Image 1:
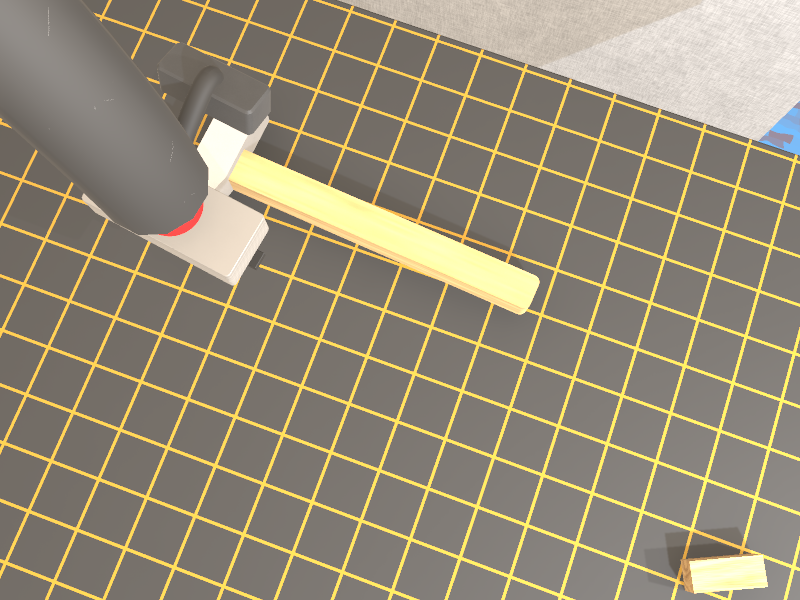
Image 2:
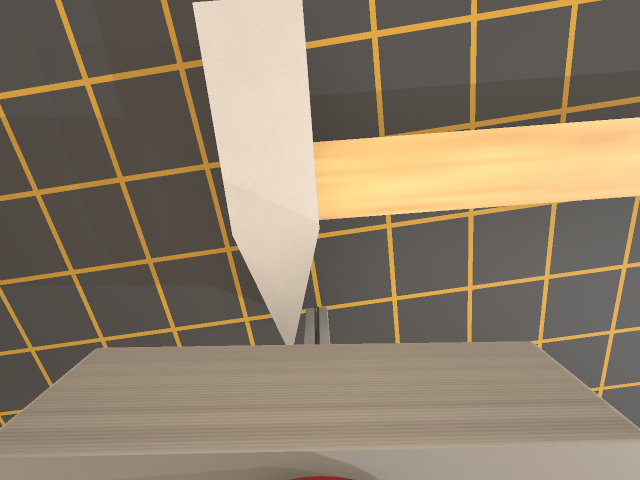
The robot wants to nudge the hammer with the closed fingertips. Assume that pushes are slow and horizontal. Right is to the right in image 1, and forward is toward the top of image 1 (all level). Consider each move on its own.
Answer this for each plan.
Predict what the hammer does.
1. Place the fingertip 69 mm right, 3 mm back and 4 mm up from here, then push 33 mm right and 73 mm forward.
It slides, and turns counterclockwise by about 45° (seen from above).
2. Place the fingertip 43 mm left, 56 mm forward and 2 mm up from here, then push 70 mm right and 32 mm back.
It slides, and turns counterclockwise by about 35° (seen from above).
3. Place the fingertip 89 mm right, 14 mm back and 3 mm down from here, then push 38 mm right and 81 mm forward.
It slides, and turns counterclockwise by about 40° (seen from above).
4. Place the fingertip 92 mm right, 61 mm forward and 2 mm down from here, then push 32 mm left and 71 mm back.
It slides, and turns clockwise by about 45° (seen from above).
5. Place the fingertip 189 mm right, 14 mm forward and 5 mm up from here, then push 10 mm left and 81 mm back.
It slides, and turns clockwise by about 20° (seen from above).
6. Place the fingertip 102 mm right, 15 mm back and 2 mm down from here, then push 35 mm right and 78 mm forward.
It slides, and turns counterclockwise by about 35° (seen from above).
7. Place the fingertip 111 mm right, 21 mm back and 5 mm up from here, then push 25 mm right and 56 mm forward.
It slides, and turns counterclockwise by about 20° (seen from above).
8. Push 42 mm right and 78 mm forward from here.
It slides along with almost no turn.
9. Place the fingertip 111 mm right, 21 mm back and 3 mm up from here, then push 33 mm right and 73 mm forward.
It slides, and turns counterclockwise by about 30° (seen from above).
